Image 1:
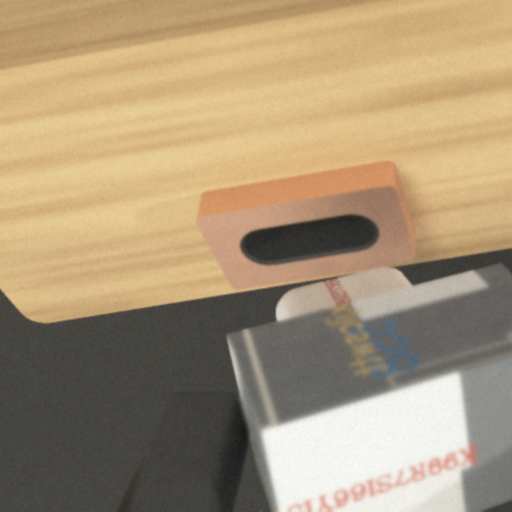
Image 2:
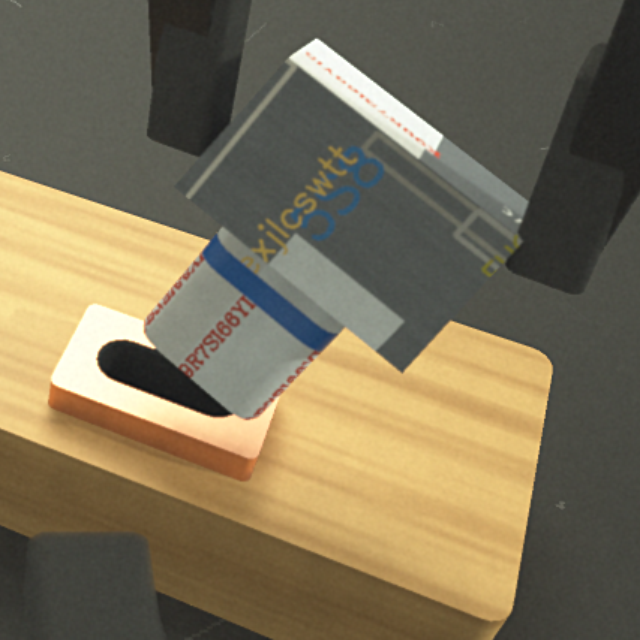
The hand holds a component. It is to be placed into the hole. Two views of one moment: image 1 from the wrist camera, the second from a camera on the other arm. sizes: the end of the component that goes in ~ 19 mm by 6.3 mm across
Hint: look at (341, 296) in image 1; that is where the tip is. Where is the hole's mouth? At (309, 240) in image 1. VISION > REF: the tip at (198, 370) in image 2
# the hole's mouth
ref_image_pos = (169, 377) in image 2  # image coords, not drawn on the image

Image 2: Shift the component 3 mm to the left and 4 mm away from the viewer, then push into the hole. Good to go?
Not yet. Swing the component's back end 24° to the left and 20° toward the viewer, pivoting on its tip. Roll it 9° anticlockwise, as seen from its back end. Then make that move, and guide it straight in.
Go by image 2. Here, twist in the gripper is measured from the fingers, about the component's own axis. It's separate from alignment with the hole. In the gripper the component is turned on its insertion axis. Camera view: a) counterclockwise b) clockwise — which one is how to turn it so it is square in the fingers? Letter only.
b
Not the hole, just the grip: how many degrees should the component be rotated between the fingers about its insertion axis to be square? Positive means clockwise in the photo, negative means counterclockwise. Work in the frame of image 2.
6°
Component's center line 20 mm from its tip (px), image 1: (379, 359)
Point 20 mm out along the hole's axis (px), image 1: (300, 352)
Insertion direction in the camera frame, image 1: [-0.07, -0.69, 0.72]
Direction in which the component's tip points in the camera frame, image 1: [-0.36, -0.28, 0.89]
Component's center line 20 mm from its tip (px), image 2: (296, 261)
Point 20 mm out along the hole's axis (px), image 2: (193, 278)
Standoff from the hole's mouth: 8 mm
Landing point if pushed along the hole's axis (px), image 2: (187, 409)
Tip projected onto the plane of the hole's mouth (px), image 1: (343, 254)
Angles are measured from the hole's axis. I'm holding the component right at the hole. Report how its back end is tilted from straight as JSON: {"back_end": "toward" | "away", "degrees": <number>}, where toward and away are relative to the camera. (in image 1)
{"back_end": "toward", "degrees": 28}
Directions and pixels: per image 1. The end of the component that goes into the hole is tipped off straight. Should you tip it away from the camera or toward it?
toward
